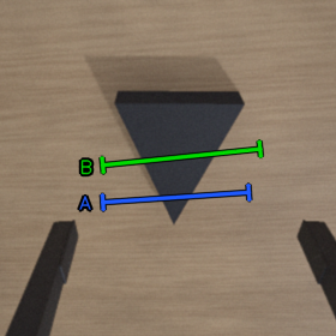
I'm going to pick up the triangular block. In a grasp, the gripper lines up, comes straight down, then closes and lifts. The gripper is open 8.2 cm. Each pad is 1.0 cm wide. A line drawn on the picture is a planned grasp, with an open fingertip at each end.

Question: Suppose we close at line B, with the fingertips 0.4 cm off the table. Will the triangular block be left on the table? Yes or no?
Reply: No
